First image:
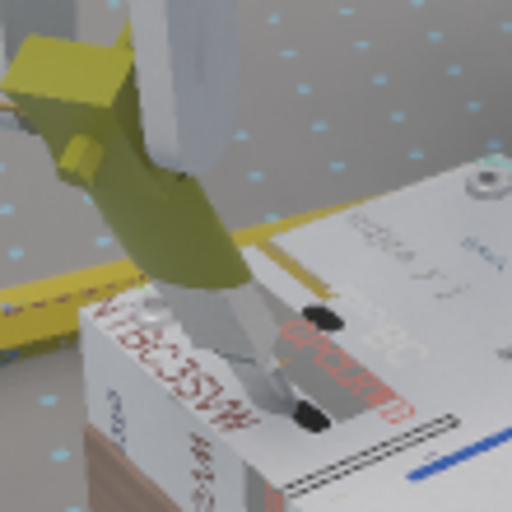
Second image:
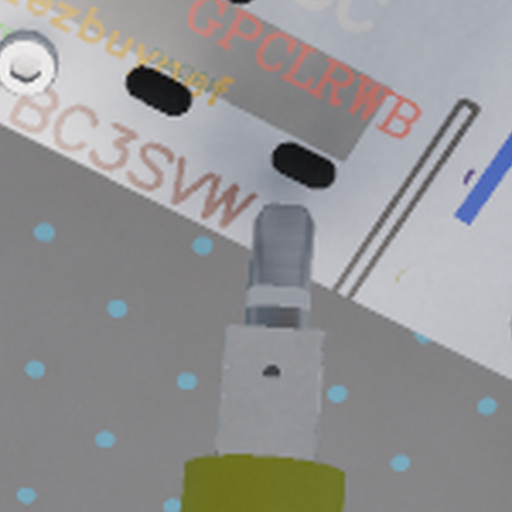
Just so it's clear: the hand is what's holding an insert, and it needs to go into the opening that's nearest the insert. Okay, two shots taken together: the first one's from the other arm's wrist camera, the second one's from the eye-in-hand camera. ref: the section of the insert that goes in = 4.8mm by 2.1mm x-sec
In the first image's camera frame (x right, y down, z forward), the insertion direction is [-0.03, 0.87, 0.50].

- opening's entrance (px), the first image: (308, 416)
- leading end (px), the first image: (280, 407)
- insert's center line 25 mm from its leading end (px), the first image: (184, 254)
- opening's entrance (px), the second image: (303, 166)
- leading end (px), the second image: (285, 210)
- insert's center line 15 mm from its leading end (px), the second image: (272, 375)
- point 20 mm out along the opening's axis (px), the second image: (317, 293)
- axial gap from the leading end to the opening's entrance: 2.3 mm
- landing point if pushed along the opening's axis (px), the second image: (284, 196)
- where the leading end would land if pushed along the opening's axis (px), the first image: (281, 428)

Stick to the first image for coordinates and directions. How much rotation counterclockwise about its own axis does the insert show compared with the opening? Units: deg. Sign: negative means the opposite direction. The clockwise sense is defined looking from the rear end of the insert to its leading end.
29

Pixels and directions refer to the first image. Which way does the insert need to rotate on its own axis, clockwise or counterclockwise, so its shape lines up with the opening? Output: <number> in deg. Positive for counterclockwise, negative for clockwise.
-29

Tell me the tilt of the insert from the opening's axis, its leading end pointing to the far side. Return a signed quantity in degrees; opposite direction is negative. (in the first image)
21

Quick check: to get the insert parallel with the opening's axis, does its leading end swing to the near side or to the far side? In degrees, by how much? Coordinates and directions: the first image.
21° to the near side

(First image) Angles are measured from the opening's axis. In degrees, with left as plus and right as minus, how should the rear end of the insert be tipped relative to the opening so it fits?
-17°

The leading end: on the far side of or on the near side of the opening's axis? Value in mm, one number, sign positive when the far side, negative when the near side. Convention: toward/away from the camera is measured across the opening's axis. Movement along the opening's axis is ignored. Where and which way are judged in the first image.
-1.5

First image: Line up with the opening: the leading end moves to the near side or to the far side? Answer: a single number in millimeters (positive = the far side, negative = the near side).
1.5

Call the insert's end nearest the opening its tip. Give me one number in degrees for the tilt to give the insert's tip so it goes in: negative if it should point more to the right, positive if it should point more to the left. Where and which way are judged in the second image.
+8°

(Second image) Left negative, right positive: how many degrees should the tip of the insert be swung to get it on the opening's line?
-8°
